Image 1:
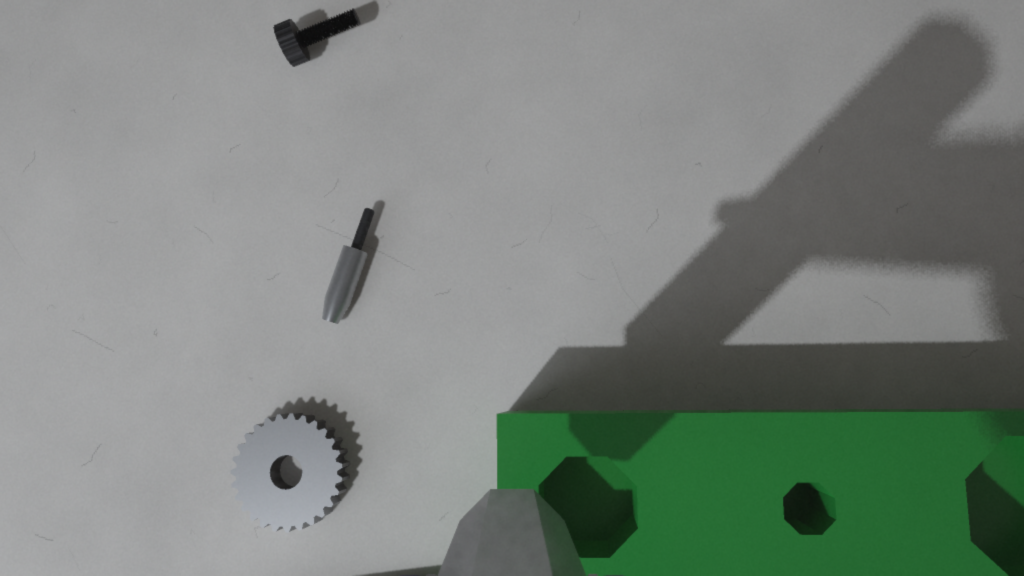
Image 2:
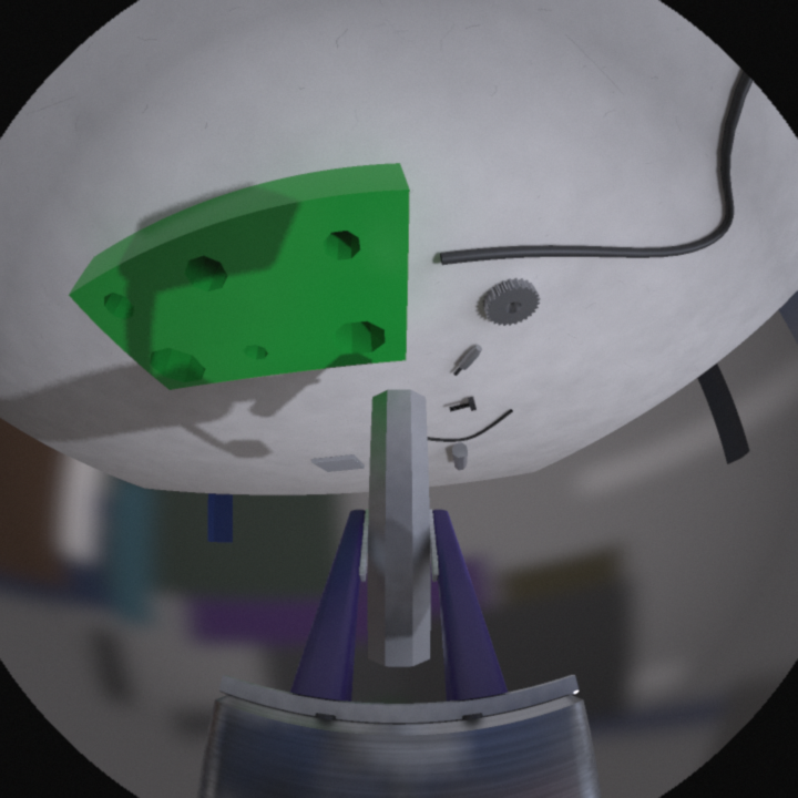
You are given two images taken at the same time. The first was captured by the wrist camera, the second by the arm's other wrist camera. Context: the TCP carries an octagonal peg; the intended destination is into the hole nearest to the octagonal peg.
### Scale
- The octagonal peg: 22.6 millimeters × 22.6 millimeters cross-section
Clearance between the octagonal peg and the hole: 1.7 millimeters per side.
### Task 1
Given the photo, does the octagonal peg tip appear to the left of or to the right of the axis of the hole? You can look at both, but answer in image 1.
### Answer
left
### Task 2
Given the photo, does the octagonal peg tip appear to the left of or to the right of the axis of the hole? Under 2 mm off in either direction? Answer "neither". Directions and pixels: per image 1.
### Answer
left
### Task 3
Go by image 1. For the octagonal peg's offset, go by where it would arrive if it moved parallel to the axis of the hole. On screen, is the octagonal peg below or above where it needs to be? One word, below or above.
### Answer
below
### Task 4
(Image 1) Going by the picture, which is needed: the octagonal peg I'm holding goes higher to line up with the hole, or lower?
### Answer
higher
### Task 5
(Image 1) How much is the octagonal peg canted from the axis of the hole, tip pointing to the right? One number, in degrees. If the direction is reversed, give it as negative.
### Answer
-6
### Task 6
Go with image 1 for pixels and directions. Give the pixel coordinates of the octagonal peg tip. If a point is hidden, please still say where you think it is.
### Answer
[512, 542]
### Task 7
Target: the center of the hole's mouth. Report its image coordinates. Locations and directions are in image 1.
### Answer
[587, 506]
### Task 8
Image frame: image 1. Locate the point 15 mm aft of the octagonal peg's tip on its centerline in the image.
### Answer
[512, 558]
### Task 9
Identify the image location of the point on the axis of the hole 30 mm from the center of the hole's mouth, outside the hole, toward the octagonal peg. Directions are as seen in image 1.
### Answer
[587, 527]
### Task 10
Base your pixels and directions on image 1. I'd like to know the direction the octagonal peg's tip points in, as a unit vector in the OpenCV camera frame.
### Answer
[0.00, 0.14, 0.99]
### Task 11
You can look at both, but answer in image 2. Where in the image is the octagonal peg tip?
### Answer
[399, 401]
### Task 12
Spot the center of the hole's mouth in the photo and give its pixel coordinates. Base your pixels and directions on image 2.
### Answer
[359, 338]
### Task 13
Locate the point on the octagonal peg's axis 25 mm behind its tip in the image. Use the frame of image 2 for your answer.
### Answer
[399, 457]
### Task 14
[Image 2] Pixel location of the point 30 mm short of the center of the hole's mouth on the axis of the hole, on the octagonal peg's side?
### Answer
[361, 391]
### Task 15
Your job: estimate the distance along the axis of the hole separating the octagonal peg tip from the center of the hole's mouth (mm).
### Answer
37.8
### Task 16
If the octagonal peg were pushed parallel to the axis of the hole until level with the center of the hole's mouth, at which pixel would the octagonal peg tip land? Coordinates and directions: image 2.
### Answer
[391, 333]
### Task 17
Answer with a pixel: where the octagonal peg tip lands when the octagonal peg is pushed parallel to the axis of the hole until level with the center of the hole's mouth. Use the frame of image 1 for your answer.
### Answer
[526, 513]
